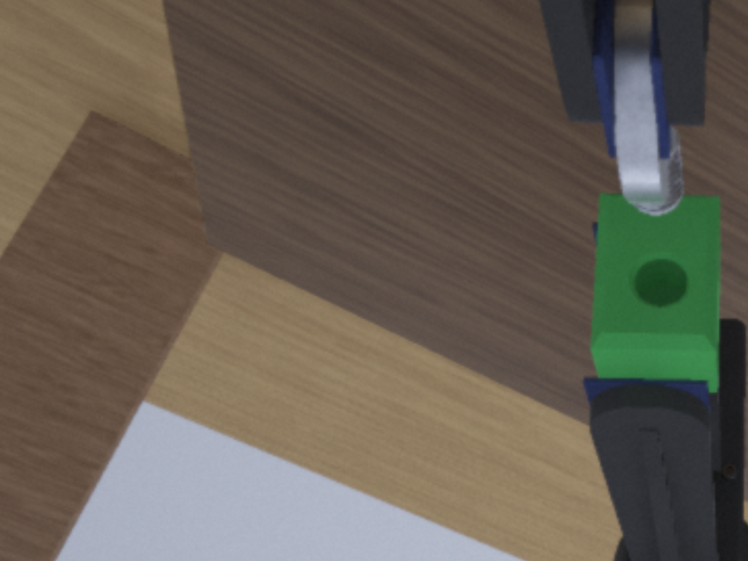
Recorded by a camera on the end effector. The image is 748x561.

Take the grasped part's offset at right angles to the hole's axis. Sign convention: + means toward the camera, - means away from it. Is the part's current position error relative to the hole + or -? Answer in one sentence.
The error is -.

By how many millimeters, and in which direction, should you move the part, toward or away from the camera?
4.8 mm toward the camera

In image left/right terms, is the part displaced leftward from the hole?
No
